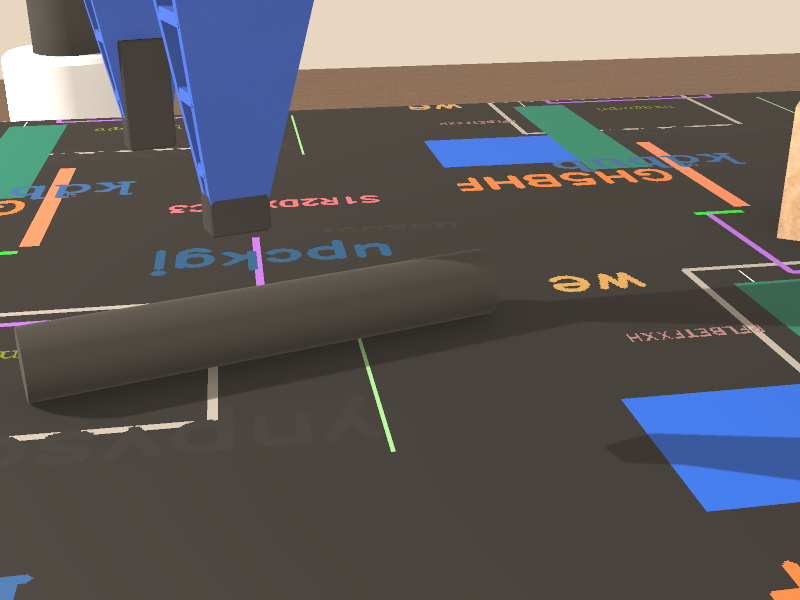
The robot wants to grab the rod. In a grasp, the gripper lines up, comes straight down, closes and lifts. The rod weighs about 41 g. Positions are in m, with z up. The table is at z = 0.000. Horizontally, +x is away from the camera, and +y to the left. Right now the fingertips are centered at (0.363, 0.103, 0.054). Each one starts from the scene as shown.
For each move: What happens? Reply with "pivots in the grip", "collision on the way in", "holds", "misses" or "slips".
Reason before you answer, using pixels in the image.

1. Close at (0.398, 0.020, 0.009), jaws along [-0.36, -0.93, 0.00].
Open fingertips: (372, 273) and (611, 306)
Their height above the table: 0.009 m
Way in: clear.
The fingers overlap it by 0.012 m from their tips.
They meet a corner or a slope.
That's too steep for friction to hold.
Answer: slips

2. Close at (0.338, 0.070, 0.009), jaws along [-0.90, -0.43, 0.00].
Open fingertips: (262, 322) and (372, 447)
Their height above the table: 0.009 m
Way in: a finger hits the rod at (240, 290).
Answer: collision on the way in
